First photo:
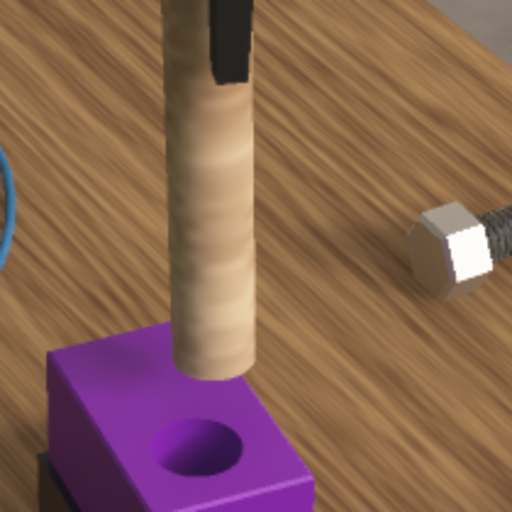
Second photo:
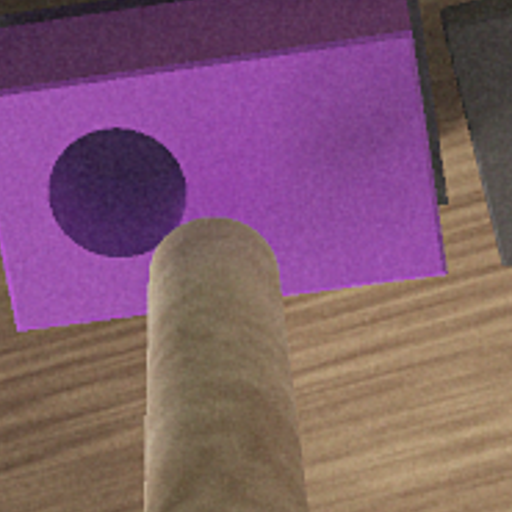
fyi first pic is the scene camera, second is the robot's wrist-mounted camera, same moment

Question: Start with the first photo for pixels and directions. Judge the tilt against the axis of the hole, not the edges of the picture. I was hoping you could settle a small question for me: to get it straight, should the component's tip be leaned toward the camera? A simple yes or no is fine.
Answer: No
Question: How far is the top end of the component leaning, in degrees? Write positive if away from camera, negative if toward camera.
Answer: +2°
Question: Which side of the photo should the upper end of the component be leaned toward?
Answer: The right.
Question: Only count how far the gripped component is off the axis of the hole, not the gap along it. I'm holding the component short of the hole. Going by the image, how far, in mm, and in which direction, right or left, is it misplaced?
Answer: 2 mm, right
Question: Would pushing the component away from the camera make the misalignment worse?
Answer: Yes
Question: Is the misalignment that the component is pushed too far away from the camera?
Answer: Yes
